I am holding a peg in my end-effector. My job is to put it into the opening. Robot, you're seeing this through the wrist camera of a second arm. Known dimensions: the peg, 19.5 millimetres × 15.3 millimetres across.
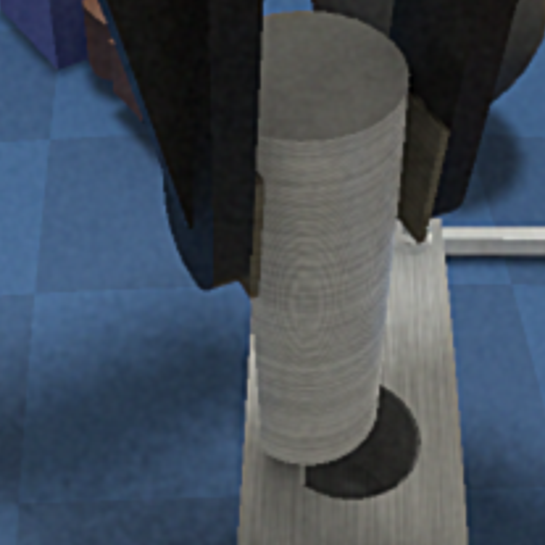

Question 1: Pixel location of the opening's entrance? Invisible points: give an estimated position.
(346, 435)
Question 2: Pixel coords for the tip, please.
(306, 402)
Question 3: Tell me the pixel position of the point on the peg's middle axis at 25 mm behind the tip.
(306, 288)
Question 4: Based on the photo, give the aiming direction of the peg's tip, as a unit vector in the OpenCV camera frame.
[0.09, 0.44, 0.89]
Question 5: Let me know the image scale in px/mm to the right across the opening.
7.3
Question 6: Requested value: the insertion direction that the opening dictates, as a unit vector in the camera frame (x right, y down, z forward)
[0.01, 0.49, 0.87]
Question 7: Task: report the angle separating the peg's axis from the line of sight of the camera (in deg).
32
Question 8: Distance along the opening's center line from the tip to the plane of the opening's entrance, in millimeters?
2.3 mm
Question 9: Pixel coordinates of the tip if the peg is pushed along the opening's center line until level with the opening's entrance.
(305, 412)
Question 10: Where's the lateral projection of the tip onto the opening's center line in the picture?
(348, 425)
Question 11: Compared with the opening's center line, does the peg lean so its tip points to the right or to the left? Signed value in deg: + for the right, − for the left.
4
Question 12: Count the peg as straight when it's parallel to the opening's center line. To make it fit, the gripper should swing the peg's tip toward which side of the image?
Left
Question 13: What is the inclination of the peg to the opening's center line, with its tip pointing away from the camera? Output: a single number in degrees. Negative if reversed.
4
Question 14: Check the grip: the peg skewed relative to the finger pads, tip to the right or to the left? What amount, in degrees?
5° right
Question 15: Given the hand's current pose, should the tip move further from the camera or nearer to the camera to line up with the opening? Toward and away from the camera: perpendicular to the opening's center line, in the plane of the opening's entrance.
nearer
